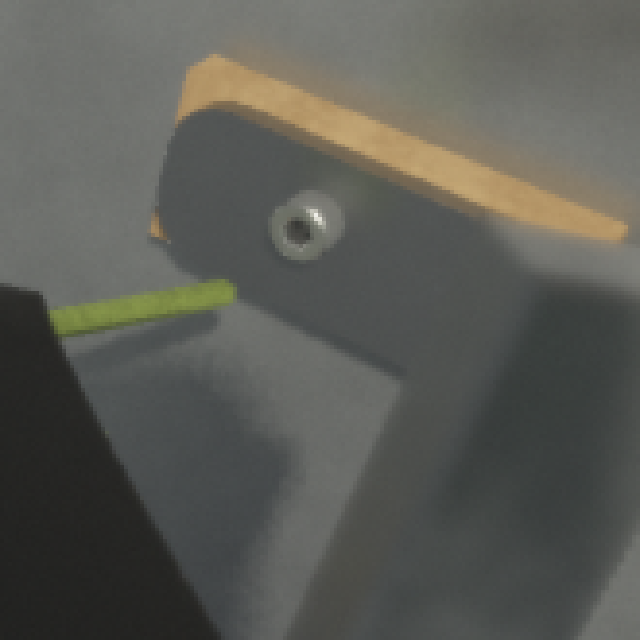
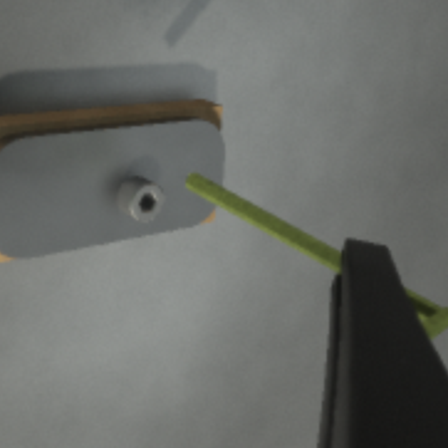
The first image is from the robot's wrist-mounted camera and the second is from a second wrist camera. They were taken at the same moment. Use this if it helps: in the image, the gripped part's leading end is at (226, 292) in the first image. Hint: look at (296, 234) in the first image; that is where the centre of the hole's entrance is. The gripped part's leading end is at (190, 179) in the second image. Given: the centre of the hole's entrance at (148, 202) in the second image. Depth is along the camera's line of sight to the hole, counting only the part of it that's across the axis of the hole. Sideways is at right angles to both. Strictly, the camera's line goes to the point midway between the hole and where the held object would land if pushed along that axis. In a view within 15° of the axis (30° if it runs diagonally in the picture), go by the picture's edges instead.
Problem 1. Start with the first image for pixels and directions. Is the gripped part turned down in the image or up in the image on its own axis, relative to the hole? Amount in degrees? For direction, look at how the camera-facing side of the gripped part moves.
Hard to tell from this view: somewhere between 14 degrees up and 19 degrees down. A closer look or another angle would help.

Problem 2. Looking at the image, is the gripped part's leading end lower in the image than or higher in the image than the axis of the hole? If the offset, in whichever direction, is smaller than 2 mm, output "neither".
neither

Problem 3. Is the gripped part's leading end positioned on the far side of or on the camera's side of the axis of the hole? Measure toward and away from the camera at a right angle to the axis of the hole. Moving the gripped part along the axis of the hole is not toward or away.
far side

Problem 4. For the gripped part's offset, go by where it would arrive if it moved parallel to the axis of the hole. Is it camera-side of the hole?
No.

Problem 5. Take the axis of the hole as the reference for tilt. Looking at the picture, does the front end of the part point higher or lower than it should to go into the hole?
lower
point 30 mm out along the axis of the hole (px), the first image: (188, 316)
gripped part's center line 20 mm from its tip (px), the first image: (132, 310)
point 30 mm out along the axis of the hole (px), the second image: (230, 245)
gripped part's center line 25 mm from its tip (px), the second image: (279, 229)
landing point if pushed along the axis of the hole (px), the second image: (164, 167)
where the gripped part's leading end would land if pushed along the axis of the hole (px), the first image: (259, 267)

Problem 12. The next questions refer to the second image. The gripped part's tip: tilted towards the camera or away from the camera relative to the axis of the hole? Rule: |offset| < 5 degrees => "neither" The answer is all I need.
towards

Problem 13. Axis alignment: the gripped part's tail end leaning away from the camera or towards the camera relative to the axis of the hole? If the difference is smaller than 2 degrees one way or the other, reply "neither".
away
